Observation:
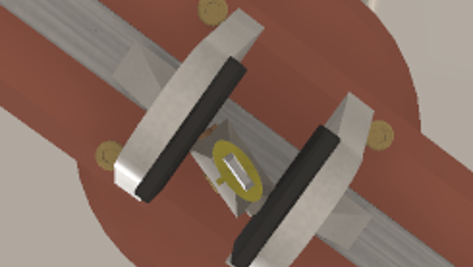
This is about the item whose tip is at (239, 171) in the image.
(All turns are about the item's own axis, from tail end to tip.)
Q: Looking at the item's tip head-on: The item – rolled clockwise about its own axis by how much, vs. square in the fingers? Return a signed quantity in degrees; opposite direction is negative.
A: +18
